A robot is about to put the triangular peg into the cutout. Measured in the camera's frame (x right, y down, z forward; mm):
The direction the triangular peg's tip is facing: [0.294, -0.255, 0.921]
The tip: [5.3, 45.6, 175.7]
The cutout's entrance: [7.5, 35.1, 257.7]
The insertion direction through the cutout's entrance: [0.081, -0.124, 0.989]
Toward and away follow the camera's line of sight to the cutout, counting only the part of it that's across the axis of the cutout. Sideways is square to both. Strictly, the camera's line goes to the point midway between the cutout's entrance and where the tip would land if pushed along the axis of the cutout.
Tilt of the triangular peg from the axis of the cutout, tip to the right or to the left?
right
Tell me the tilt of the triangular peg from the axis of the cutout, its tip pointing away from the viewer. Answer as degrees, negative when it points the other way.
-10
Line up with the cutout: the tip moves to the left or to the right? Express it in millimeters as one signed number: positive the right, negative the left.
-4.5
